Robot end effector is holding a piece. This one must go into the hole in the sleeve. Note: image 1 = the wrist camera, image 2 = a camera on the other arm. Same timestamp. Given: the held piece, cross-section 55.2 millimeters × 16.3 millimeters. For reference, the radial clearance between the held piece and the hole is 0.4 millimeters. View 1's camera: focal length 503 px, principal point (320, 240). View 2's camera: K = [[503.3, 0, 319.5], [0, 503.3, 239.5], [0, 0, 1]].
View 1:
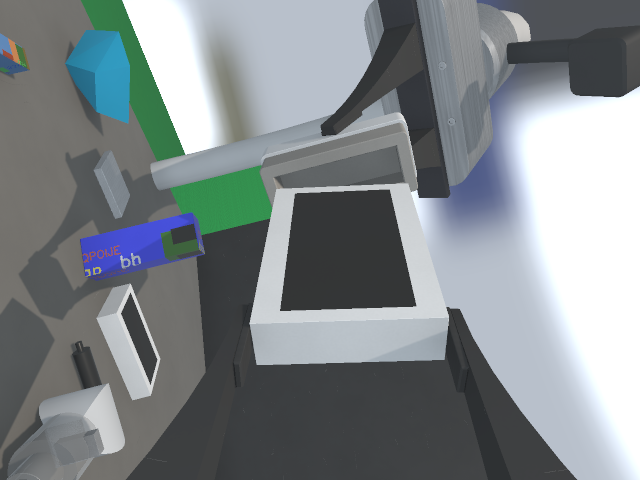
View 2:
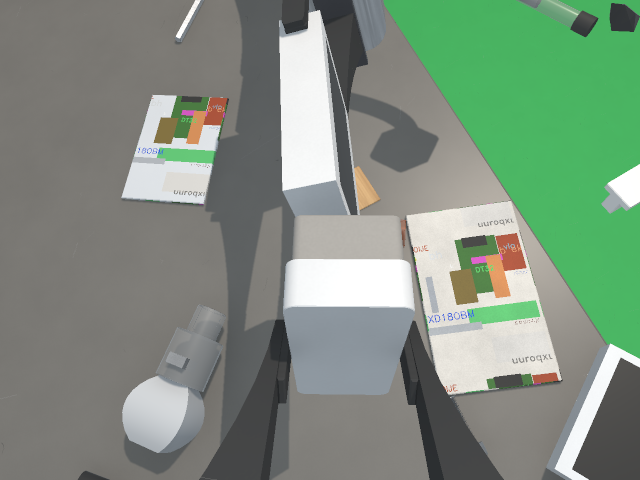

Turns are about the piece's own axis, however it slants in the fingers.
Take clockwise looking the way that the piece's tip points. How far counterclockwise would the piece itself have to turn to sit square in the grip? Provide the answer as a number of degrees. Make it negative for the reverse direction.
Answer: -3

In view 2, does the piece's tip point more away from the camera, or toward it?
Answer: Toward

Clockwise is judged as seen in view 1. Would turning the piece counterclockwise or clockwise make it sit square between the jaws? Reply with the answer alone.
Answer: Clockwise

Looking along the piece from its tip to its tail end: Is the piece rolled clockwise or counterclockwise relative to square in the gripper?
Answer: Clockwise

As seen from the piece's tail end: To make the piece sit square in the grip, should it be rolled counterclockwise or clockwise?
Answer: Clockwise
